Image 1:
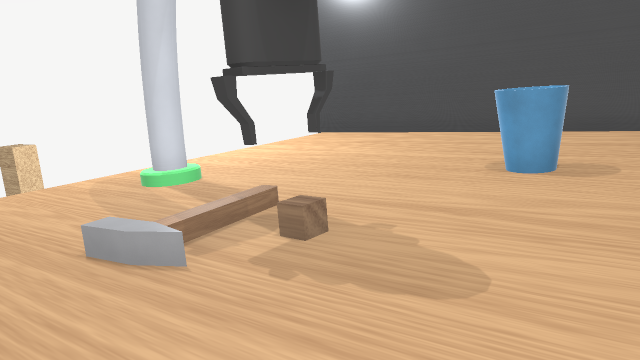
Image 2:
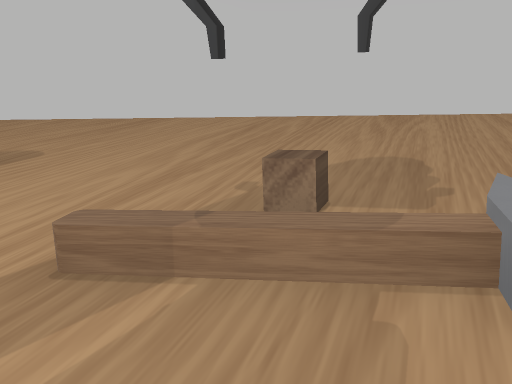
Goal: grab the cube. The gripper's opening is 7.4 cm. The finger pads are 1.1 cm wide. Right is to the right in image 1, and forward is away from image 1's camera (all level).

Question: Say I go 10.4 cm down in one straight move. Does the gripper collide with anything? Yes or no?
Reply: Yes
